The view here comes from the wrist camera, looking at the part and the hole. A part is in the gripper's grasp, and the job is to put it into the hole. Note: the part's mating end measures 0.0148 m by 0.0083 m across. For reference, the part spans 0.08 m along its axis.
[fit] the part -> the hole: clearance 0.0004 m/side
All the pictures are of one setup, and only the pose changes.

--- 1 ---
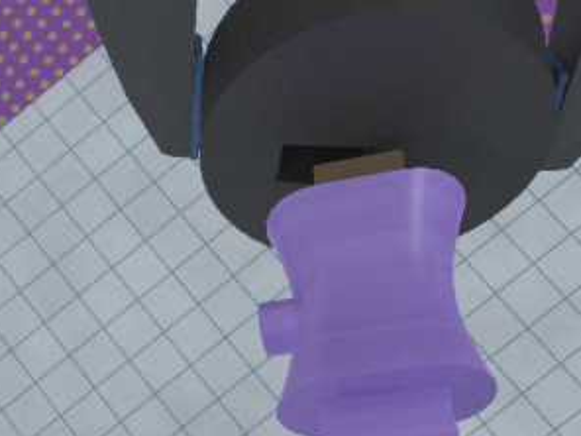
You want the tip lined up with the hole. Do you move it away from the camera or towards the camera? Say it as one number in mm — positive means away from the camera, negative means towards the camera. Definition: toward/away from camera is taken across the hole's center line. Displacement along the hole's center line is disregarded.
-1.7
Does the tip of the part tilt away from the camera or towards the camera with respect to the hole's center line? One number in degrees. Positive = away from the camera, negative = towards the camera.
1
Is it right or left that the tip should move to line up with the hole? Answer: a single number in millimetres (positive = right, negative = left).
-5.6
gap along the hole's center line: 1.1 mm

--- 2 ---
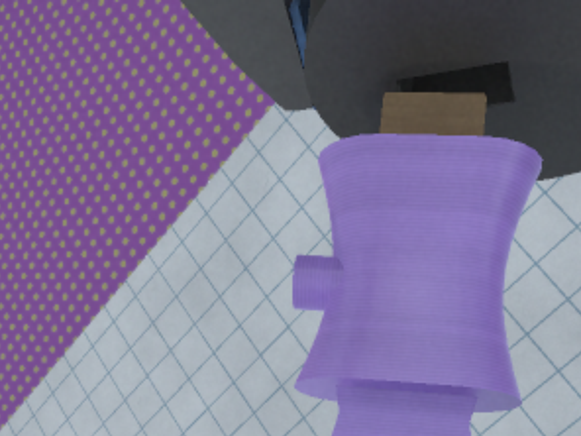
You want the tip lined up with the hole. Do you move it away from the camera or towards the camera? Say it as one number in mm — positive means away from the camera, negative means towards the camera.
-1.3
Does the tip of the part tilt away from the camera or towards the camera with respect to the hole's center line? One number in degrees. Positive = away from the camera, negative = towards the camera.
-9
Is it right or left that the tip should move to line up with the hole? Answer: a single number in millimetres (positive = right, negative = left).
3.2
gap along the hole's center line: 1.4 mm

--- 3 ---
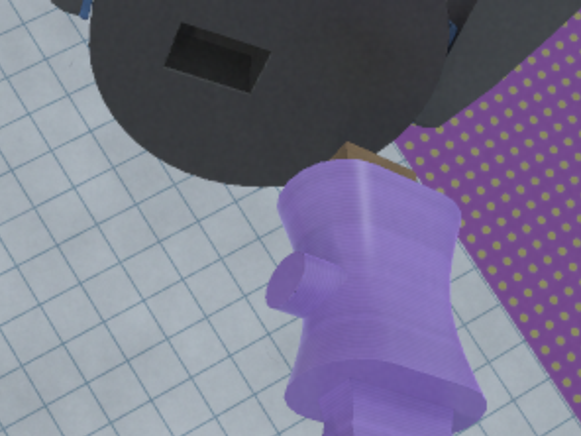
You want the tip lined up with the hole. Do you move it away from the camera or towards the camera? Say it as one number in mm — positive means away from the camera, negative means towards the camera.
-13.8
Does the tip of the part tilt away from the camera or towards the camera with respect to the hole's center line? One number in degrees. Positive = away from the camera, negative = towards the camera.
-2
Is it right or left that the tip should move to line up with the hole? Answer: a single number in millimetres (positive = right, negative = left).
-24.7
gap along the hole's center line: 12.2 mm

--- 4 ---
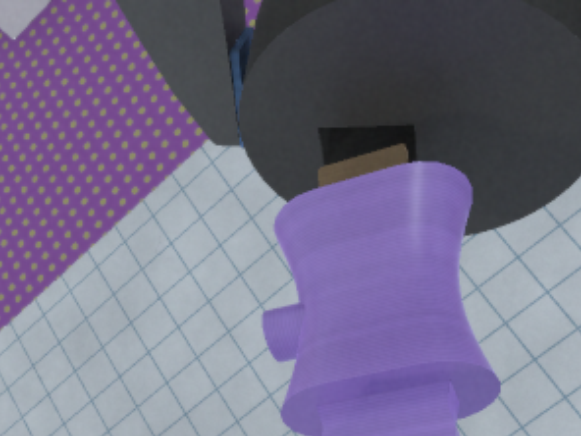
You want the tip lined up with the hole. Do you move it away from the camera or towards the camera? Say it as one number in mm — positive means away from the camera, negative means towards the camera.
-1.6
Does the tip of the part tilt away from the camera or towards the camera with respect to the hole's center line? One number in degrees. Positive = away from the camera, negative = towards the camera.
3
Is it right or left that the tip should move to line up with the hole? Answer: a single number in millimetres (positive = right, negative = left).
-0.3
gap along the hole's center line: 3.7 mm

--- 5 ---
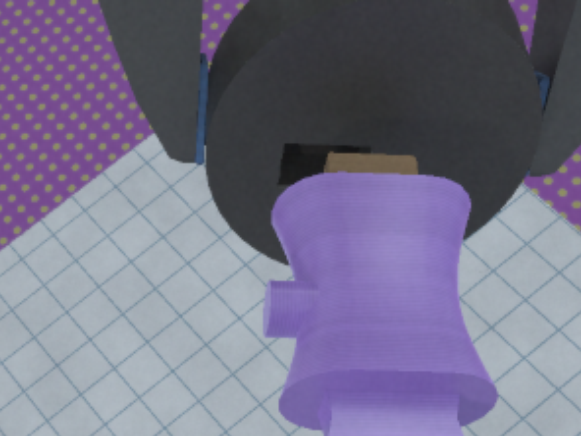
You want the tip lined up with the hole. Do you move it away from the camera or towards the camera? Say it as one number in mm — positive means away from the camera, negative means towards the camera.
4.0
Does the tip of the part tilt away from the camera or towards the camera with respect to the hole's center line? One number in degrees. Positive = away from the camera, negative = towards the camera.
-9
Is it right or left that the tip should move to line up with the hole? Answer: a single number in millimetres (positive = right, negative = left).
-7.0
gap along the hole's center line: 7.8 mm

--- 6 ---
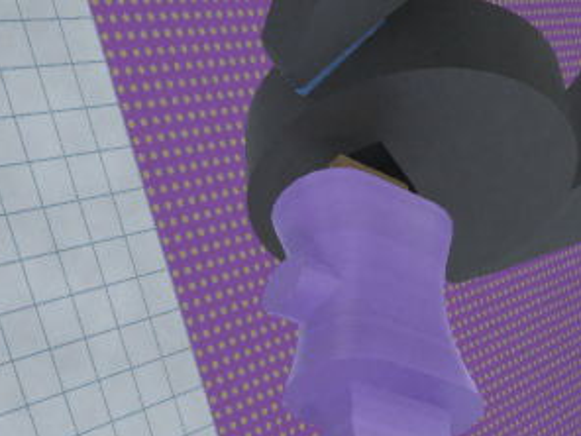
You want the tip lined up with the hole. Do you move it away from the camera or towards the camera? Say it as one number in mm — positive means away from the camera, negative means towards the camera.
4.5
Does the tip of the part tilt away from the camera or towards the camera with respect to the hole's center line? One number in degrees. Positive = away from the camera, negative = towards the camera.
3
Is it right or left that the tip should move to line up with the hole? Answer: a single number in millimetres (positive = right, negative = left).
3.0
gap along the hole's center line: 4.5 mm

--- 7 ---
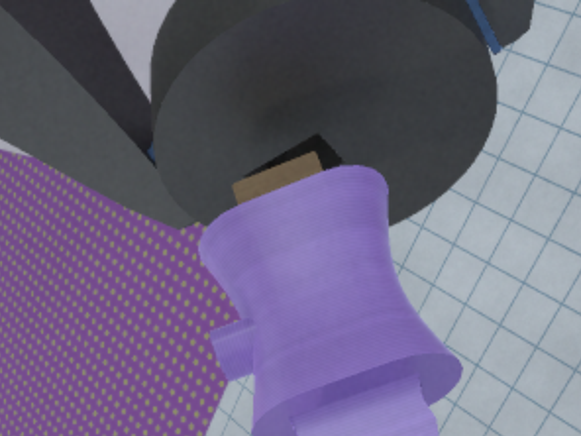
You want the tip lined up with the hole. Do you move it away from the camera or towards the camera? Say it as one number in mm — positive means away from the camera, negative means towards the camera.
6.1
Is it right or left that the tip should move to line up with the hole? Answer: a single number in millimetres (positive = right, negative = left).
3.0
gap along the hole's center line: 7.5 mm

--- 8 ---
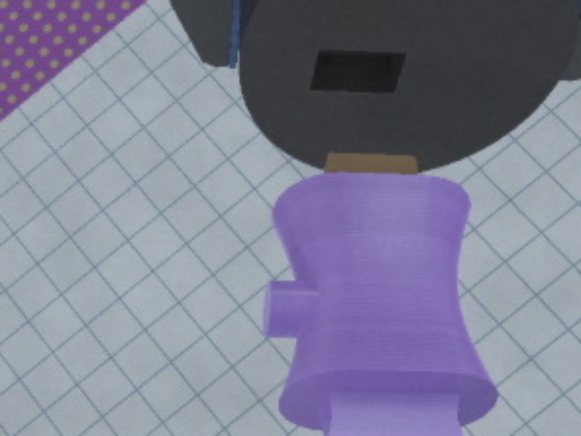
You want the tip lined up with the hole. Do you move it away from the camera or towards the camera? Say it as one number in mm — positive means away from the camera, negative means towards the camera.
0.0
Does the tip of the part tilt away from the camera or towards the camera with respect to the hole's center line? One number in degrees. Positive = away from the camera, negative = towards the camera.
0
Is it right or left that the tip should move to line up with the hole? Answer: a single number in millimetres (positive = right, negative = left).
0.0
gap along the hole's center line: 22.4 mm
